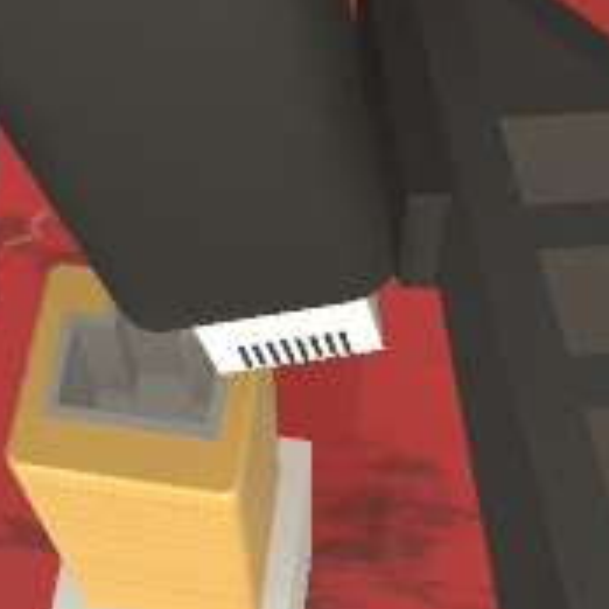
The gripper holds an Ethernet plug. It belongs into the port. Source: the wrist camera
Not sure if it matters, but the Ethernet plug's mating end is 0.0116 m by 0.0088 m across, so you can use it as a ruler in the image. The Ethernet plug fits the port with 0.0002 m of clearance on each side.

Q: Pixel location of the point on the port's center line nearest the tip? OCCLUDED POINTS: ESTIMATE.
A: [123, 318]
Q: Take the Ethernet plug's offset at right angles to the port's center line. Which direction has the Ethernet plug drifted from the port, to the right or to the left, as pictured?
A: It has drifted to the right.
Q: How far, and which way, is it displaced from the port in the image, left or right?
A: 12.3 mm right
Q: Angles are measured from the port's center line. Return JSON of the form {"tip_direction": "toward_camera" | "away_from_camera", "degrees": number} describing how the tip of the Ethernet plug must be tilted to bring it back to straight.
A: {"tip_direction": "away_from_camera", "degrees": 4}
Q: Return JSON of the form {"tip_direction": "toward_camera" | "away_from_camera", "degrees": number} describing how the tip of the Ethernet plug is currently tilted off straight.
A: {"tip_direction": "toward_camera", "degrees": 4}
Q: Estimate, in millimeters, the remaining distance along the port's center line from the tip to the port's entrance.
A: 10.8 mm
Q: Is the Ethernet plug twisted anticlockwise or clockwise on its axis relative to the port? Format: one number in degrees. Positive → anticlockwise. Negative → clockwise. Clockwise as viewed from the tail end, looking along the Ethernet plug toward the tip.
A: 13
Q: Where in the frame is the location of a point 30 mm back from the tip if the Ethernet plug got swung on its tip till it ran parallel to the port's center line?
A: [291, 96]
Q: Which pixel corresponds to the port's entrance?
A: [139, 373]
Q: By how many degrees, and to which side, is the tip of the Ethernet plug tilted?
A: 10° to the right
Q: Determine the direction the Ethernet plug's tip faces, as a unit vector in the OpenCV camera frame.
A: [0.28, 0.53, 0.80]
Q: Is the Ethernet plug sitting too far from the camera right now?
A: No
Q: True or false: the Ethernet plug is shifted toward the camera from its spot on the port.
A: True
